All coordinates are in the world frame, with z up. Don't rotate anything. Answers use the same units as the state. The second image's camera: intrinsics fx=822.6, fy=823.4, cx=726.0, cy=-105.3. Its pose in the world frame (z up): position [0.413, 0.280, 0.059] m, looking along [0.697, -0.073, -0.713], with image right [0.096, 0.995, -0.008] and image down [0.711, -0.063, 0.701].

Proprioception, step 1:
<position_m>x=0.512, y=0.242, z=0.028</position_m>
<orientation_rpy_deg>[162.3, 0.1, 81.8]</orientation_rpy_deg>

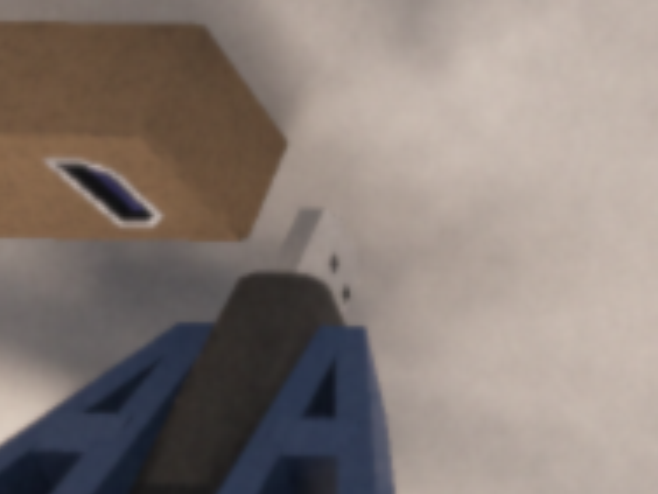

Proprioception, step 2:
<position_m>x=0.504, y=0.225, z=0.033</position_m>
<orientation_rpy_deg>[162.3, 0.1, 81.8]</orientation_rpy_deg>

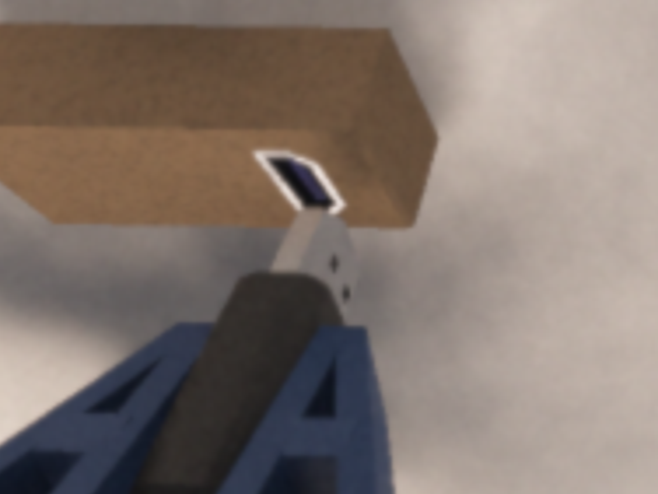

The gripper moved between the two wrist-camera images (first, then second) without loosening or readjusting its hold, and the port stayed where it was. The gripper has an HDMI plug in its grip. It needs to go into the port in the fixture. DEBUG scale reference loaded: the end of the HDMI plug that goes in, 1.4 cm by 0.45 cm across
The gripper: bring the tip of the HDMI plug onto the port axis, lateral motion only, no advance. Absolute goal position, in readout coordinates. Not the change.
x=0.501, y=0.220, z=0.033
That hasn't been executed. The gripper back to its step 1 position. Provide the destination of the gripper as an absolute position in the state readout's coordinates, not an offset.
x=0.512, y=0.242, z=0.028
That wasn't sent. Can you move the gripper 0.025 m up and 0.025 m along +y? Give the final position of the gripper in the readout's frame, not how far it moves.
x=0.504, y=0.250, z=0.058
